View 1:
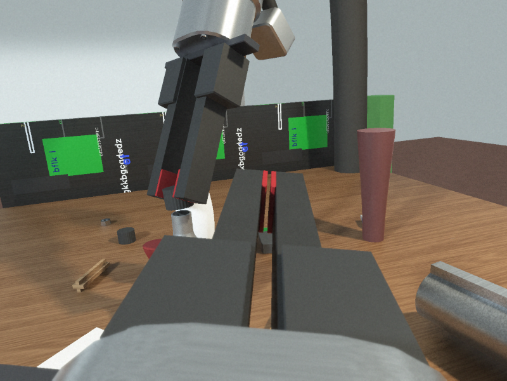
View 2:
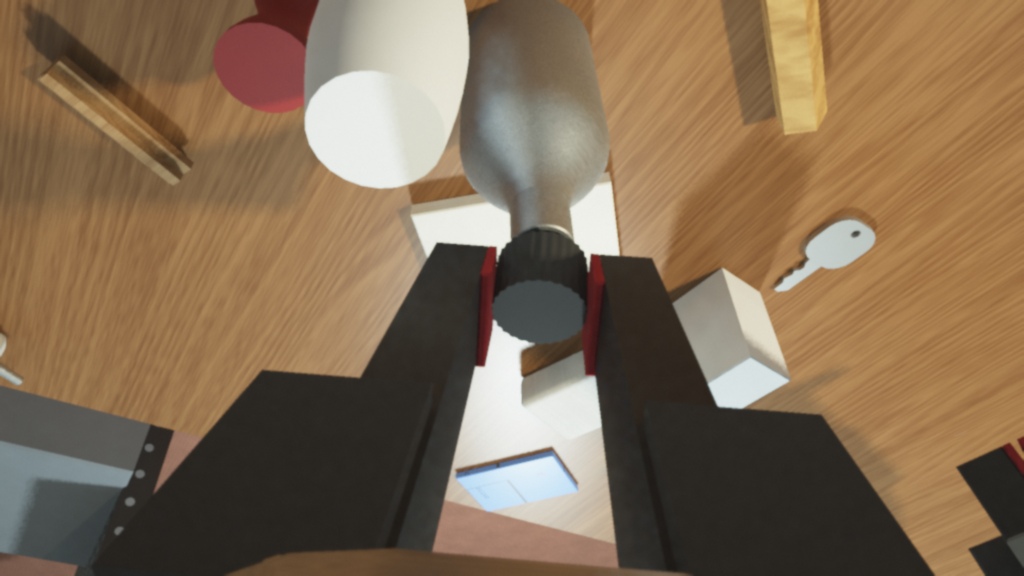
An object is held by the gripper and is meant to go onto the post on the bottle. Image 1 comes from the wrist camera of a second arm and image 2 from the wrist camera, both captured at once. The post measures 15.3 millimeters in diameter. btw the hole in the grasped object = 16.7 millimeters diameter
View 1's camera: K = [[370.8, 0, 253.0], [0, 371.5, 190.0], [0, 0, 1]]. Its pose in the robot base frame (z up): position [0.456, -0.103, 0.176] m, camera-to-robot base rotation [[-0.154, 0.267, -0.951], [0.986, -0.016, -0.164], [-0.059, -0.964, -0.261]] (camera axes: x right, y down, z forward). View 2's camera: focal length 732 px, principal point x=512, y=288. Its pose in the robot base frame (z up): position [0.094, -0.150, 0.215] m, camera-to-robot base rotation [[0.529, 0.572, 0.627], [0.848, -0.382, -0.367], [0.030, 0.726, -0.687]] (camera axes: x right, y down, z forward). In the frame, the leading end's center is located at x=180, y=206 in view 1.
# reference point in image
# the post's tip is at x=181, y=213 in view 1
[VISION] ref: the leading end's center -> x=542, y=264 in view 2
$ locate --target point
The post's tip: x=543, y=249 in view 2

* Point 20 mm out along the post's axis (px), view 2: x=548, y=312
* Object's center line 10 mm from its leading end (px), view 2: x=540, y=296
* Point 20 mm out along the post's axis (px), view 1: x=178, y=187

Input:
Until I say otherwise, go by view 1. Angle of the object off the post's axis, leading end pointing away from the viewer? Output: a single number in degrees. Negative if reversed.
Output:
-5

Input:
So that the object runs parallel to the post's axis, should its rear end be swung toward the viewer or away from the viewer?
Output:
Toward
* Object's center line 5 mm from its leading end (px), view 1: x=178, y=200
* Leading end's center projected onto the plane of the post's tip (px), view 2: x=541, y=249
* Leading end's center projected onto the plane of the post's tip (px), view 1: x=180, y=212

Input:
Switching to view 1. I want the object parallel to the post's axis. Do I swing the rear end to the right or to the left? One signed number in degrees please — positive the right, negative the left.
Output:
4

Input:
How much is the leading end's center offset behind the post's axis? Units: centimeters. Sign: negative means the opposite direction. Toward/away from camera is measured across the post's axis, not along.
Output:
0.0
